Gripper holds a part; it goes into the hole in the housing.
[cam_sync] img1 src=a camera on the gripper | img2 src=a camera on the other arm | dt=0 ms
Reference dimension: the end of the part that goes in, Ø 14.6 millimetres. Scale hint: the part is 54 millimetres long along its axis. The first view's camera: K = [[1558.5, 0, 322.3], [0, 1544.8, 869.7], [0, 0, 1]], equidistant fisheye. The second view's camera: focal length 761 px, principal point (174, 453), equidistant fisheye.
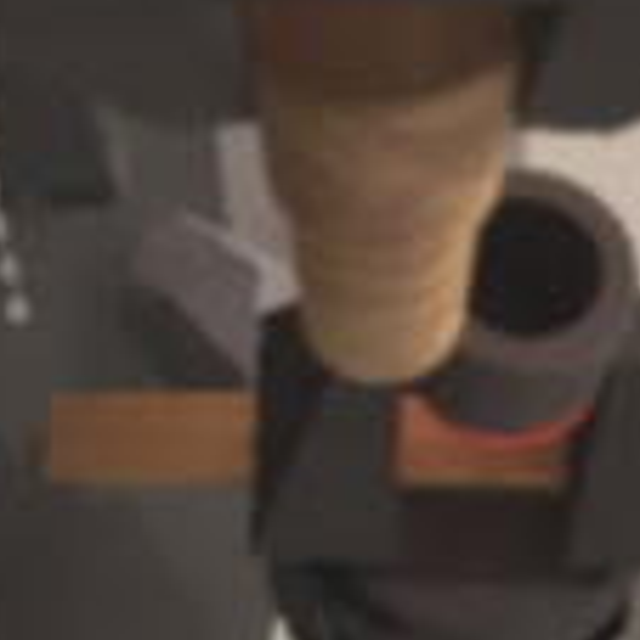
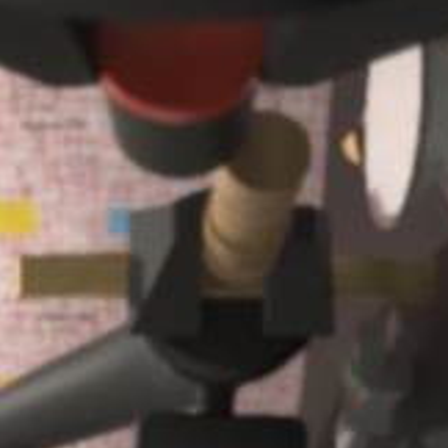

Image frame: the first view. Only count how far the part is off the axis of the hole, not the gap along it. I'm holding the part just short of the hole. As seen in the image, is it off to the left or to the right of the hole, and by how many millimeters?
To the left, 12.6 mm

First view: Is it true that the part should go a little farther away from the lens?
Yes
